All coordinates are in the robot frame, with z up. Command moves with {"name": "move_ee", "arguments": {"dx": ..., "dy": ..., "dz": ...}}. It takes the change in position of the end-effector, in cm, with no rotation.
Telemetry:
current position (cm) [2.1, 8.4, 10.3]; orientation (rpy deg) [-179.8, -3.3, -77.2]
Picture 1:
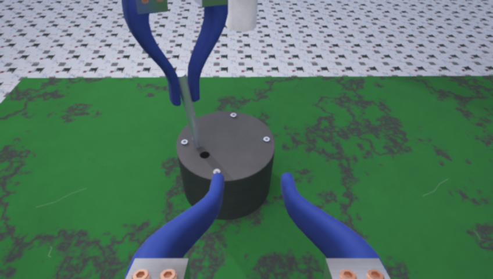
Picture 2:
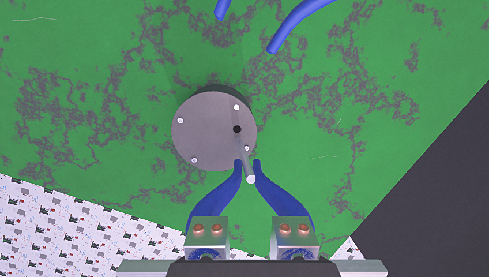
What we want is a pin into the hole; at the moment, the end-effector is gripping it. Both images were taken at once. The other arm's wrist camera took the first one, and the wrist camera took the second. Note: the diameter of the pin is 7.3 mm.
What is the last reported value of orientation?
[-179.8, -3.3, -77.2]

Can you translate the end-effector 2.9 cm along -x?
{"name": "move_ee", "arguments": {"dx": -2.9, "dy": 0.0, "dz": 0.0}}
